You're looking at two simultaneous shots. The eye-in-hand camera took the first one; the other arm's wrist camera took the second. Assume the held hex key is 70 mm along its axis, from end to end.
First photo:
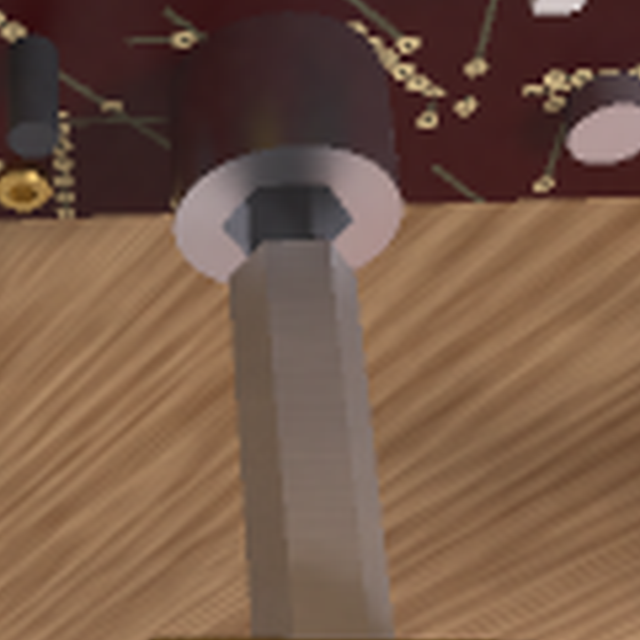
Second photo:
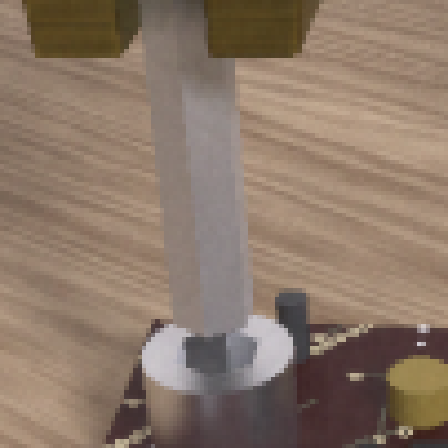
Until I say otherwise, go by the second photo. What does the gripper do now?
It's lined up and straight, so slide it straight in.
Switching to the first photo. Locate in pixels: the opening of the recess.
[287, 222]
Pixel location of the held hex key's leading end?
[291, 269]
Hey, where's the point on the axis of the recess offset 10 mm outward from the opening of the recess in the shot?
[296, 331]
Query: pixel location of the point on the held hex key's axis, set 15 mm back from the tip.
[305, 438]
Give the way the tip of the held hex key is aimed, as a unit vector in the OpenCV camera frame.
[-0.02, -0.92, 0.40]
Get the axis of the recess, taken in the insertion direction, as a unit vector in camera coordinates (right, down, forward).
[-0.02, -0.92, 0.39]
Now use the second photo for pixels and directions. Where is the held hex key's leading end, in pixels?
[214, 319]
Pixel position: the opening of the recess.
[217, 351]
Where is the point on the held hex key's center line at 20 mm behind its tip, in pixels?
[199, 162]
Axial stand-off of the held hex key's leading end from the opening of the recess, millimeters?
4.4 mm
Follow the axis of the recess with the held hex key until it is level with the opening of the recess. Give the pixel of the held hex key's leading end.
[217, 351]
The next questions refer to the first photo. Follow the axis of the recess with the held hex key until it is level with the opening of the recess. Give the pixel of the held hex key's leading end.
[287, 222]
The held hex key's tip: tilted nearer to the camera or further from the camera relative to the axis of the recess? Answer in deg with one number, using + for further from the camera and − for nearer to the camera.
0
